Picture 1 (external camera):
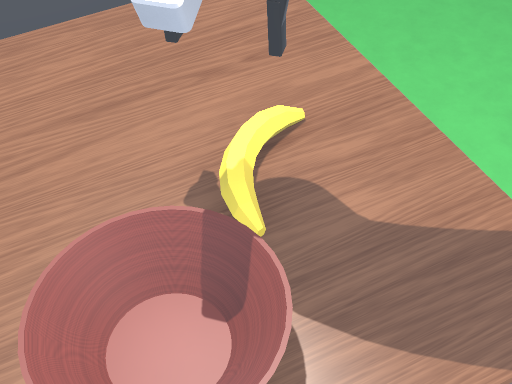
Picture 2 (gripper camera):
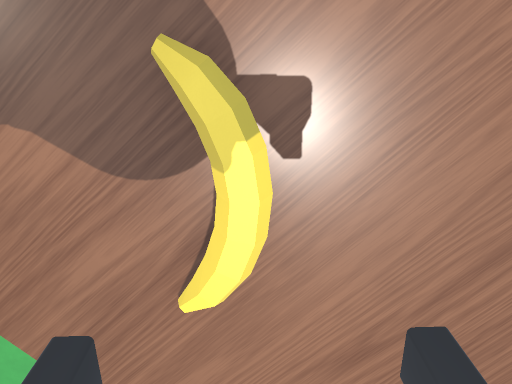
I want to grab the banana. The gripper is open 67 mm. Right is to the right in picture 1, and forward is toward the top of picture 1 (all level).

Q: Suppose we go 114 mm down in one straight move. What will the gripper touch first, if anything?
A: Nothing
